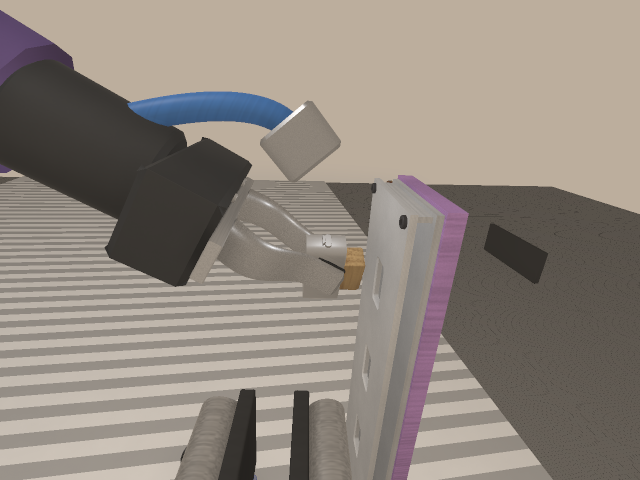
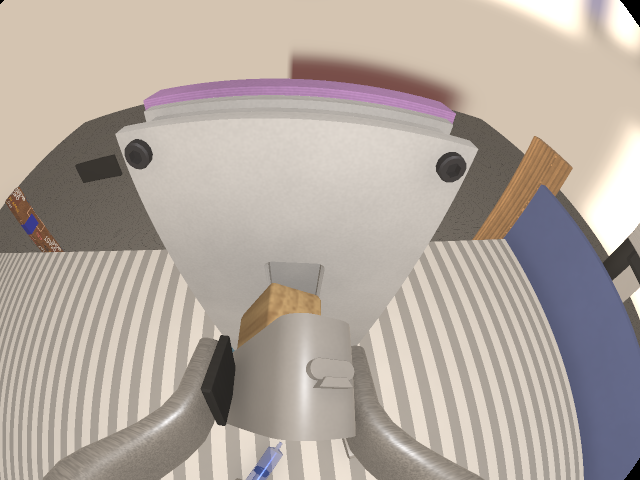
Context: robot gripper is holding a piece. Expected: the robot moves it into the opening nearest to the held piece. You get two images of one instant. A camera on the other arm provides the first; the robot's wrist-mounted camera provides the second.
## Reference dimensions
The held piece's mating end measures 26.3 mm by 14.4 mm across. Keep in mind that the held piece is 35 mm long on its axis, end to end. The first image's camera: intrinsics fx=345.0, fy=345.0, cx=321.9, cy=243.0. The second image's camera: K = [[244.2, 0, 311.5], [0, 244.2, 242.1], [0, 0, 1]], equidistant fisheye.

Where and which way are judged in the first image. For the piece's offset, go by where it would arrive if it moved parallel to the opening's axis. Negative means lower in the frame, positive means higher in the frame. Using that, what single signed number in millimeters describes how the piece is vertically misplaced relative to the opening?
+8.3 mm

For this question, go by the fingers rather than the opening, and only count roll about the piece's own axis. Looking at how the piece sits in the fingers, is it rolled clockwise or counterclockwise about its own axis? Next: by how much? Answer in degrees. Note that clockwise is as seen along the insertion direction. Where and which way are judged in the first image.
Clockwise, 27°

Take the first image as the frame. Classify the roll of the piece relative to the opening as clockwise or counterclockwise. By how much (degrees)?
Clockwise, 27°

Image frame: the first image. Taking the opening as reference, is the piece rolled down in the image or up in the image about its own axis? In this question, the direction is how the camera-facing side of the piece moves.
Down
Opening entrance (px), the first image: (377,283)
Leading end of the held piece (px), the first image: (360,269)
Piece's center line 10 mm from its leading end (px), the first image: (344,268)
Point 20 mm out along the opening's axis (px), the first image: (345,282)
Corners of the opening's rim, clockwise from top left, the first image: (377,257), (383,268), (377,309), (372,295)
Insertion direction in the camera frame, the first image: [1.00, 0.02, 0.09]
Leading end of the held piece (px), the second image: (277,307)
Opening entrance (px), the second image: (294,288)
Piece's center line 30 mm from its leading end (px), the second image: (270,411)
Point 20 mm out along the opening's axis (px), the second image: (291,345)
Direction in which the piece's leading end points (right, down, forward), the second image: [0.00, -0.76, 0.65]
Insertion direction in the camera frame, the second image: [0.00, -0.76, 0.65]
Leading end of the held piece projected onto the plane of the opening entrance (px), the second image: (279,276)
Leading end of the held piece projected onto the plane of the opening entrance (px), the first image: (377,269)

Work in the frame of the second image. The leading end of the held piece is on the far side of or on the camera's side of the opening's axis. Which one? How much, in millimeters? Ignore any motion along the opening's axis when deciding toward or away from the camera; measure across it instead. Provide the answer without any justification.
Camera's side, 6.7 mm

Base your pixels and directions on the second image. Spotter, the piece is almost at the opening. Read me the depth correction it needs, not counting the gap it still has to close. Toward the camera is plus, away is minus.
-6.7 mm

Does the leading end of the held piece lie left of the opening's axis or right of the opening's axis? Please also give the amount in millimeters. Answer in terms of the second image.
Left, 5.0 mm

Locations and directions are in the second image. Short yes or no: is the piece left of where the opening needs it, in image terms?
Yes
